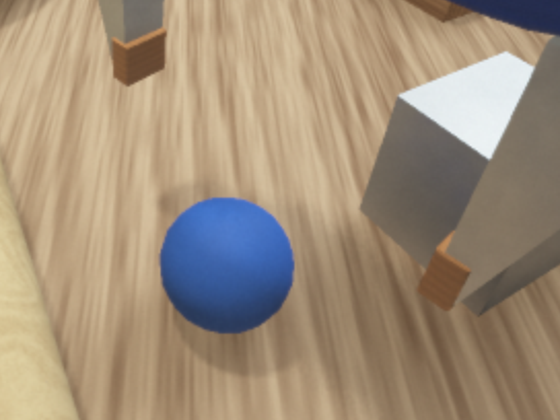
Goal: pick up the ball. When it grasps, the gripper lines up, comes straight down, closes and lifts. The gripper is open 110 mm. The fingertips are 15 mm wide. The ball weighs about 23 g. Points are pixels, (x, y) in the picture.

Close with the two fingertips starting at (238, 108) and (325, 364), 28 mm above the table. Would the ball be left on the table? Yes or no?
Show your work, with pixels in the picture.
Way in: clear.
The fingers overlap it by 11 mm from their tips.
They meet a corner or a slope.
That's too steep for friction to hold.
Answer: Yes
